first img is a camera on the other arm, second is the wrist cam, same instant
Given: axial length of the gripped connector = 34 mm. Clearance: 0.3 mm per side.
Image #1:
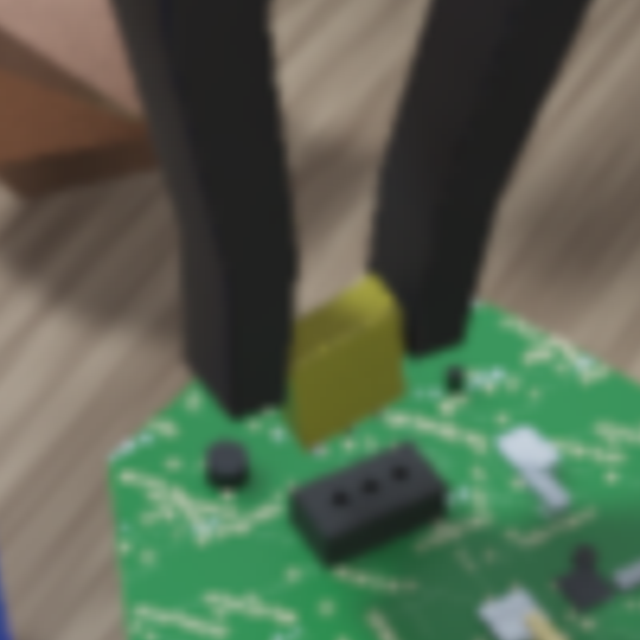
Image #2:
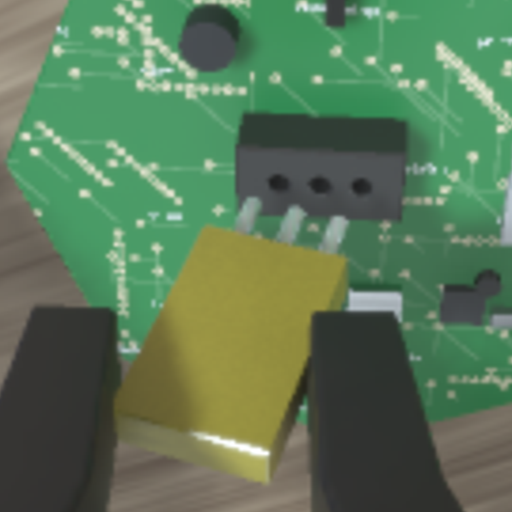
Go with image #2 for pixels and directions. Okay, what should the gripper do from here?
Swing the gripped connector's rear end 13° to the right and 11° nearer to the camera, pivoting on its tip. Move the gripped connector 2 mm to the right and 3 mm further from the camera. Then guide it straight in.
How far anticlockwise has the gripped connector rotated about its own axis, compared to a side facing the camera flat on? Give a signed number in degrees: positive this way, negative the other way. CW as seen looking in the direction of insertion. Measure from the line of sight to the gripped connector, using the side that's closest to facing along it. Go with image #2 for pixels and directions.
16
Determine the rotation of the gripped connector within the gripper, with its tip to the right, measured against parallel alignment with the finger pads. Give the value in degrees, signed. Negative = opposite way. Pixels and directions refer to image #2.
19
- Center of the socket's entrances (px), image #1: (370, 485)
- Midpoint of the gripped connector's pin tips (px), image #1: (347, 431)
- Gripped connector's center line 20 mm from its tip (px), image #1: (338, 368)
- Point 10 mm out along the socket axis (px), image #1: (374, 440)
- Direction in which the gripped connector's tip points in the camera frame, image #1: [0.23, 0.49, 0.84]
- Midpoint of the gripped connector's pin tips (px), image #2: (296, 212)
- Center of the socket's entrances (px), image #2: (319, 186)
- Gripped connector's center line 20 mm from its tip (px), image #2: (236, 345)
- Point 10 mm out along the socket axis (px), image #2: (315, 237)
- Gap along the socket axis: 10 mm
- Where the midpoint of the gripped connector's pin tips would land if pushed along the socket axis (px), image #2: (302, 163)
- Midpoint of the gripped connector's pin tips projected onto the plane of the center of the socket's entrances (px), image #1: (344, 475)
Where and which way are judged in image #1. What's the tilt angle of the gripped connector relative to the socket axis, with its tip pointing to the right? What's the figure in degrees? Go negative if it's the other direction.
5
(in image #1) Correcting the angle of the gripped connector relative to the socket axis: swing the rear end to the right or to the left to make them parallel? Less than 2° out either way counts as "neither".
Right
